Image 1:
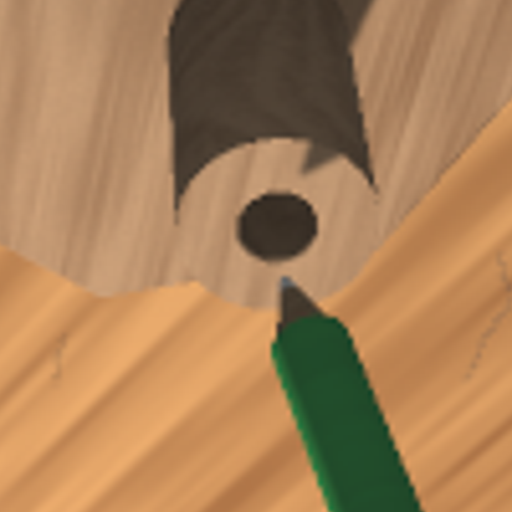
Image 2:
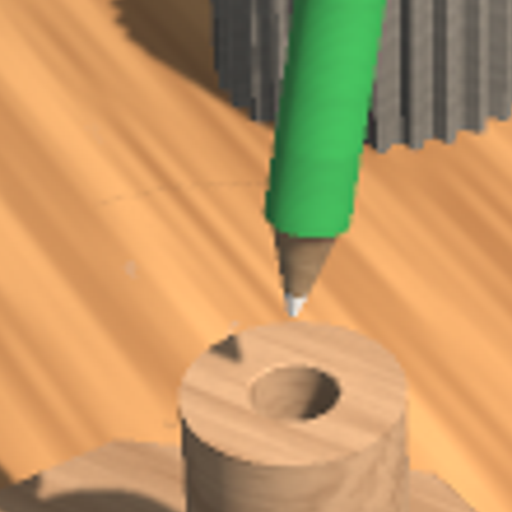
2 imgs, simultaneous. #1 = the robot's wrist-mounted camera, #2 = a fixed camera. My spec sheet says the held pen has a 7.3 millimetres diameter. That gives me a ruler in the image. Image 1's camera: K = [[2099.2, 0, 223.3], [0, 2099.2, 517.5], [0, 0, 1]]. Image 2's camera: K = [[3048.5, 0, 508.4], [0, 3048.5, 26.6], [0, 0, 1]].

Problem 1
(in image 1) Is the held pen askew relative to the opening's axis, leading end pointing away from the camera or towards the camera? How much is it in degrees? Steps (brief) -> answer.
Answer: Leading end at (283, 278)
20 mm back along its center line: (343, 428)
If it were straight, that would be at (299, 416)
The difference has a component of 20.8 px away from the camera
At about 9.02 px/mm, that's 20.8 / 9.02 = 2.3 mm
Its rear end leans asin(2.3 / 20) = 7° that way, so its leading end points towards the camera
=> towards, 7°
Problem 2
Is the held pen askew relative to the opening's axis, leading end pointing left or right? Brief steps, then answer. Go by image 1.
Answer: Leading end at (283, 278)
20 mm back along its center line: (343, 428)
If it were straight, that would be at (299, 416)
The difference has a component of 42.6 px right
At about 11.74 px/mm, that's 42.6 / 11.74 = 3.6 mm
Its rear end leans asin(3.6 / 20) = 10° that way, so its leading end points left
=> left
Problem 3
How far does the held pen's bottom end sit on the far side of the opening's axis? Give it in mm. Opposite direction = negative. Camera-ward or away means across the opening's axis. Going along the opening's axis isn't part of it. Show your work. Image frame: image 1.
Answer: Image 1: leading end at (283, 278), opening at (277, 227)
Image 2: leading end at (292, 315), opening at (293, 391)
Let g be the gap along the axis, d the offset away from image 1's camera, and s the offset to the right in image 1
s ≈ 0.0 mm
In image 1 it looks 4.7 mm out along the axis: 0.56 g + 0.83 d = 4.7
In image 2 it looks 6.3 mm out along the axis: 0.78 g - 0.19 d + 0.6 s = 6.3
Solving: g = 8.1 mm, d = 0.2 mm
=> 0.2
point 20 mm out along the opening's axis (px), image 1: (291, 356)
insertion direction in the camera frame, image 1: [-0.04, -0.67, 0.74]
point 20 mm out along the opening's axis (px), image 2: (286, 199)
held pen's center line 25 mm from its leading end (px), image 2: (333, 45)
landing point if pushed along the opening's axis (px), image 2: (295, 391)
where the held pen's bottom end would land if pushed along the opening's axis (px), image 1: (278, 228)
